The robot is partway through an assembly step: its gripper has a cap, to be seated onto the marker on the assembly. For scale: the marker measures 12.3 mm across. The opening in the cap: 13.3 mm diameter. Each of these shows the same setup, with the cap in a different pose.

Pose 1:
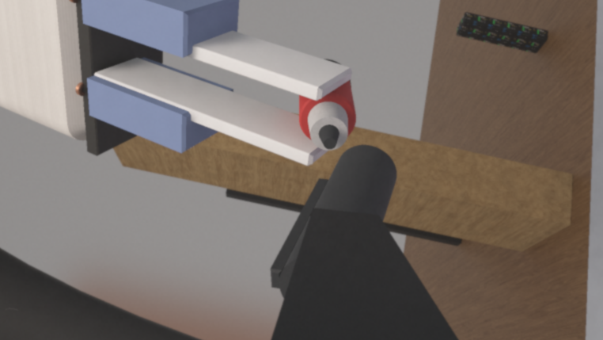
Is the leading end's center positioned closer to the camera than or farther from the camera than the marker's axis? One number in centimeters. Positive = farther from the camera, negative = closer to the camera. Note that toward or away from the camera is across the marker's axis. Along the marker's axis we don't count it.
0.30
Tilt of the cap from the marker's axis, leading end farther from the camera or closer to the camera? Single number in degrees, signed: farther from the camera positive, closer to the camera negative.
4.1
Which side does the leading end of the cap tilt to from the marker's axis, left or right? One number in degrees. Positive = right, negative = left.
16.2
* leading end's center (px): (366, 171)
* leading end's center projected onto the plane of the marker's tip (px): (362, 148)
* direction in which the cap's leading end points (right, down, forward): [0.25, -0.48, 0.84]

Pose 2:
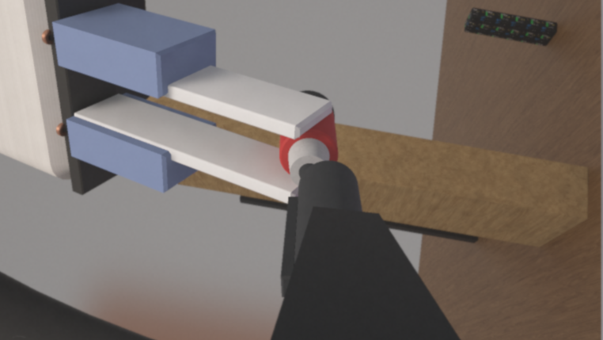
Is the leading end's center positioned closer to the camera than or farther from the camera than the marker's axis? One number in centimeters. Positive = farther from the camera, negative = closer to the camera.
0.08
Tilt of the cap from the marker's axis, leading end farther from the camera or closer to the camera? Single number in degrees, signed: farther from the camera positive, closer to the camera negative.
8.7
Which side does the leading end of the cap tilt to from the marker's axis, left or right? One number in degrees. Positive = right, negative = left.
0.9
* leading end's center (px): (328, 187)
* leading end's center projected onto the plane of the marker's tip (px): (328, 185)
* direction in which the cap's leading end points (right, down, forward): [-0.01, -0.38, 0.92]

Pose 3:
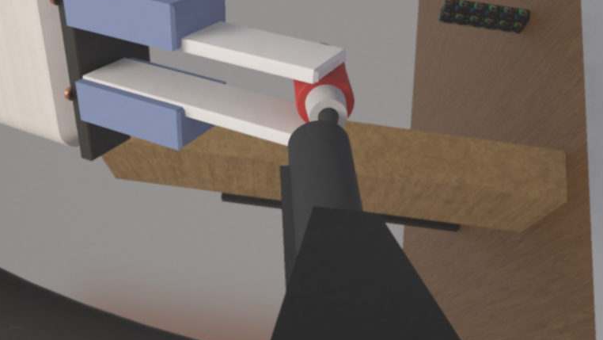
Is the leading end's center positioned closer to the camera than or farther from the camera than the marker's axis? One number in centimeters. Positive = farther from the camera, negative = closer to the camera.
-0.10
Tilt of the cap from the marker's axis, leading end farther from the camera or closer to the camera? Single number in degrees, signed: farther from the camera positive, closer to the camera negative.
-9.2
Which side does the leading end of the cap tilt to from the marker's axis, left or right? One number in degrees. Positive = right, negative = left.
1.5
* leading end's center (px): (318, 145)
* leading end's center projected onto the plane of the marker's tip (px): (315, 126)
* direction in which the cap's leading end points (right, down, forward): [-0.08, -0.65, 0.76]
